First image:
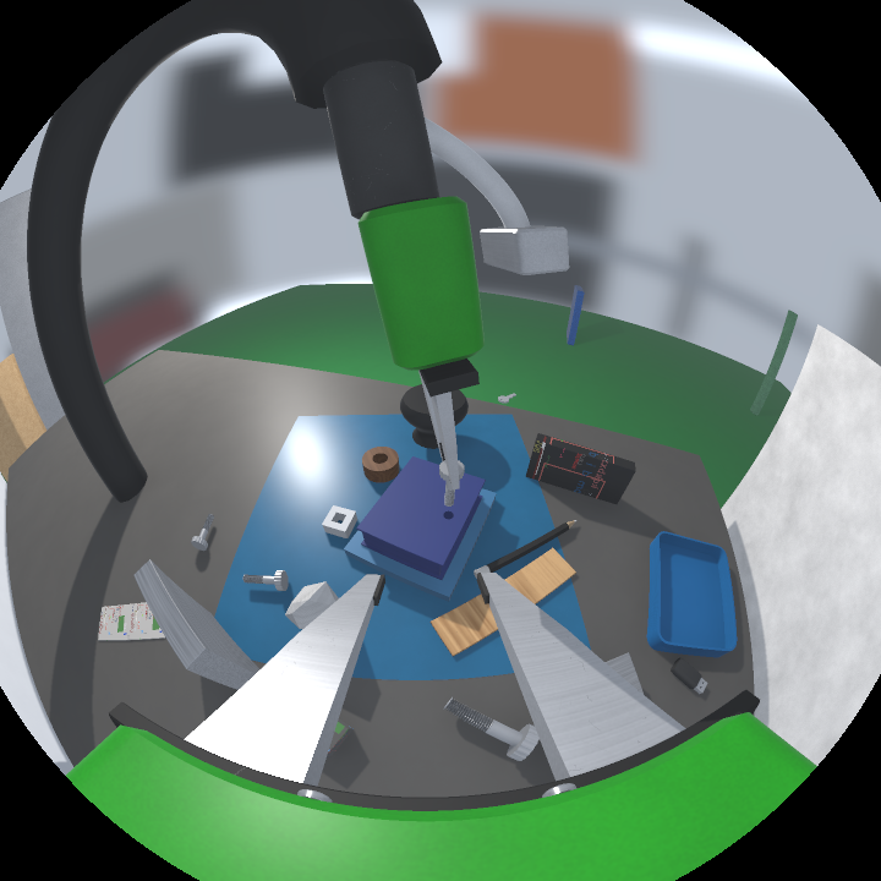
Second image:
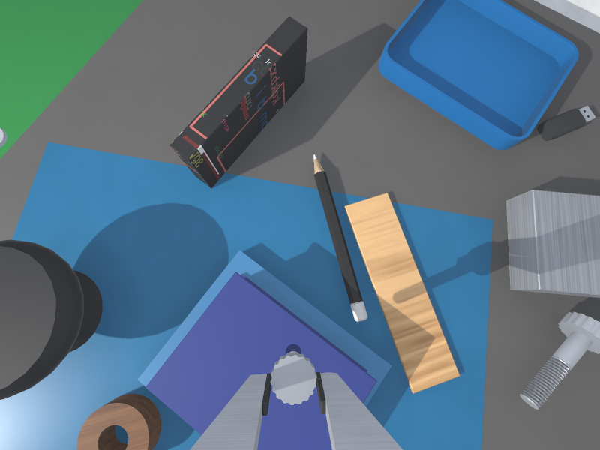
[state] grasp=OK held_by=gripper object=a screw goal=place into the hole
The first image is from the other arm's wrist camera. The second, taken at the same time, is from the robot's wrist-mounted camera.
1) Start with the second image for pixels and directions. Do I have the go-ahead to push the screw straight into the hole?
Yes. It's lined up and straight, so slide it straight in.
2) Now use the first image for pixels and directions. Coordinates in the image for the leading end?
(449,503)
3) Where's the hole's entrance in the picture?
(448,515)
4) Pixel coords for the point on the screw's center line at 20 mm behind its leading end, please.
(450,487)
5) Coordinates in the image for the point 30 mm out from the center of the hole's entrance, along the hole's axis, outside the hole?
(450,492)
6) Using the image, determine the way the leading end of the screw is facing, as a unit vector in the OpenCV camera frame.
[-0.02, 0.79, 0.62]
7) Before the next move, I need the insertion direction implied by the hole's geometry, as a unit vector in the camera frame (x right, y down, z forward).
[-0.02, 0.79, 0.62]
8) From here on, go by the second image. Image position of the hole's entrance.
(293,352)
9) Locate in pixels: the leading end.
(293,358)
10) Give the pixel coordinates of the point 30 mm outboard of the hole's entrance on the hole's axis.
(293,363)
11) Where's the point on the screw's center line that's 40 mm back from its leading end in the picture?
(293,378)
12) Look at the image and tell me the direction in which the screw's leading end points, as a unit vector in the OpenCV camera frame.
[-0.02, 0.21, 0.98]
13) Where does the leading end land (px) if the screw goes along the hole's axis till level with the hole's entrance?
(293,352)
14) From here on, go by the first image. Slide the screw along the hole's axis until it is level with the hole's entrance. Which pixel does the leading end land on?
(448,515)
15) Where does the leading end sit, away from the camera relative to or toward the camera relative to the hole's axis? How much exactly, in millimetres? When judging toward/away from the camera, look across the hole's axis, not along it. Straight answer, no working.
Toward, 0.1 mm
